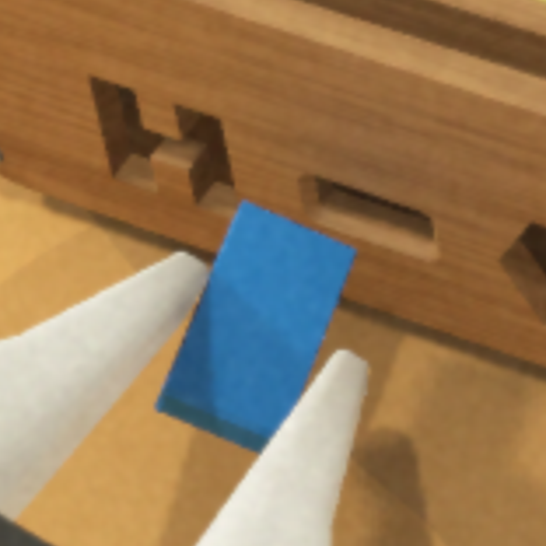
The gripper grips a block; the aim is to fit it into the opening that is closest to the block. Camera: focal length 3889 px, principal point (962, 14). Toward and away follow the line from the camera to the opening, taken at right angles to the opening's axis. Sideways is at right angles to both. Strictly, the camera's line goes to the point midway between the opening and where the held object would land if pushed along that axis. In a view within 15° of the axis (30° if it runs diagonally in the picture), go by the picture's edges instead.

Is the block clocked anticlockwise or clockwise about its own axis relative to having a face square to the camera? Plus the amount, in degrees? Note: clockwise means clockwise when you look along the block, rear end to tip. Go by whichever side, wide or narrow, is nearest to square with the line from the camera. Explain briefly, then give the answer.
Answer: Across its tip, its midline runs from (242, 209) to (349, 256)
Square to the camera, that would run from (241, 211) to (350, 254)
So it's rolled about 4° clockwise
=> clockwise, 4 degrees

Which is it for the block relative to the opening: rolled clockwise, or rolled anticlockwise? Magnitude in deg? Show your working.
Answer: Across its tip, its midline runs from (242, 209) to (349, 256)
Matched to the opening, that would run from (240, 225) to (351, 240)
So it's rolled about 25° clockwise
=> clockwise, 25 degrees

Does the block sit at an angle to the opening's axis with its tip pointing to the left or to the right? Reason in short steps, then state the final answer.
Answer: Tip at (296, 232)
30 mm back along its center line: (218, 425)
If it were straight, that would be at (164, 411)
The difference has a component of 51.4 px to the right
At about 8.67 px/mm, that's 51.4 / 8.67 = 5.9 mm
Its rear end leans asin(5.9 / 30) = 11° that way, so its tip points to the left
=> left

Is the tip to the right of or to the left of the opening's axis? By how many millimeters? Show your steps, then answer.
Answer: Tip at (296, 232), opening at (368, 217)
Gap along the axis ≈ 5.4 mm
Pushed straight in, it lands at (318, 202)
Its miss has a component of 49.7 px to the left
Scale that way ≈ 8.26 px/mm
Offset = 49.7 / 8.26 = 6.0 mm
=> left, 6.0 mm

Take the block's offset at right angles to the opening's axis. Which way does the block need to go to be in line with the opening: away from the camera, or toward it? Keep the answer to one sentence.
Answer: It needs to go toward the camera.

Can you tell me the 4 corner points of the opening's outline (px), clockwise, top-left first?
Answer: (307, 180), (424, 220), (430, 254), (314, 215)

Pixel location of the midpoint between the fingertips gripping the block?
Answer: (259, 337)

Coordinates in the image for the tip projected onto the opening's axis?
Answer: (346, 248)
